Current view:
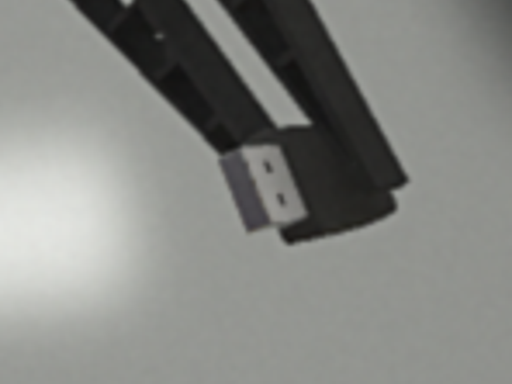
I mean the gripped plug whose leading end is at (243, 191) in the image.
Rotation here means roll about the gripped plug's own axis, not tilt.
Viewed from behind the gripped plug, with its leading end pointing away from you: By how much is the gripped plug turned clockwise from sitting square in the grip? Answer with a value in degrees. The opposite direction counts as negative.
-14
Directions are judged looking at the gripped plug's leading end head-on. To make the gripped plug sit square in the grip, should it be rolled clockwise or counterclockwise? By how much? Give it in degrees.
Counterclockwise, 14°
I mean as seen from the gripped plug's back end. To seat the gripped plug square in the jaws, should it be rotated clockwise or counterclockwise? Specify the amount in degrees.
Clockwise, 14°
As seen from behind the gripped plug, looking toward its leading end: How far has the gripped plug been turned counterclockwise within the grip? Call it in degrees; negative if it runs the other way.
+14
